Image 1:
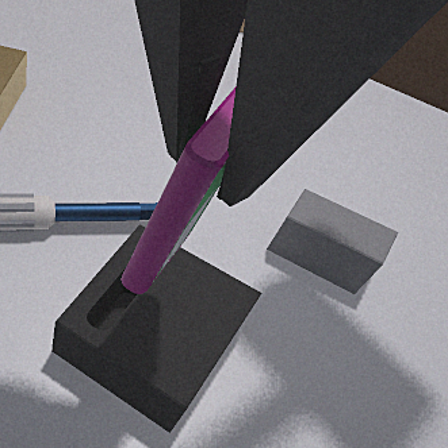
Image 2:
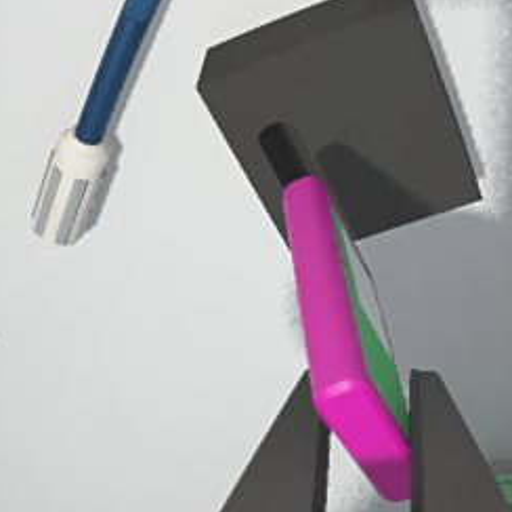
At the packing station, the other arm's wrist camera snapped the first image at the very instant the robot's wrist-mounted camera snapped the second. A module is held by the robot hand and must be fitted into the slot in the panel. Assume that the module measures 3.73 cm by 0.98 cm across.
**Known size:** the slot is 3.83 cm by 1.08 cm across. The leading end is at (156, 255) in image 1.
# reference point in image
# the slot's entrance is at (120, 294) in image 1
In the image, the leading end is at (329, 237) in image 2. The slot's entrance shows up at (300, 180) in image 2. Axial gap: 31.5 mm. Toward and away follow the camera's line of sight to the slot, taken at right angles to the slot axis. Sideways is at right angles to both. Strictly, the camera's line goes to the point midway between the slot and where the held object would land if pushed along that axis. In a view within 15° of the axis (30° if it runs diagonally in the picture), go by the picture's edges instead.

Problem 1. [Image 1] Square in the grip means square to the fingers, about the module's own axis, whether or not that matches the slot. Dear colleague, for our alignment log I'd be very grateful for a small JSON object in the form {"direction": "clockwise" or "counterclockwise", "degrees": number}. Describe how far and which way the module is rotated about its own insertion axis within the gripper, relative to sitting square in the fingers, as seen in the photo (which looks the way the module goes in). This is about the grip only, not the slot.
{"direction": "counterclockwise", "degrees": 23}

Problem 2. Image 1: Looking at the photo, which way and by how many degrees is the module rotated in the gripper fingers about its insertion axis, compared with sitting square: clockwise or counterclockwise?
counterclockwise, 23°

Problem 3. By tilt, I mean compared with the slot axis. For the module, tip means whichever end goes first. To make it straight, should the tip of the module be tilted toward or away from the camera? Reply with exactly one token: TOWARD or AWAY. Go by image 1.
TOWARD

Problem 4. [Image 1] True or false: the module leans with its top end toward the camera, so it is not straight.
True
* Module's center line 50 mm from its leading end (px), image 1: (211, 157)
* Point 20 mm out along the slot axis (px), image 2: (300, 223)
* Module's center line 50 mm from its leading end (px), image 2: (363, 391)
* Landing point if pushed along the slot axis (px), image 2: (326, 166)
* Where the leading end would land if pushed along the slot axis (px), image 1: (139, 302)

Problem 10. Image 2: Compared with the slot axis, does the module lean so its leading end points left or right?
Left

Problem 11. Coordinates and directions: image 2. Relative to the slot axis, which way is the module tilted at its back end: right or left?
Right
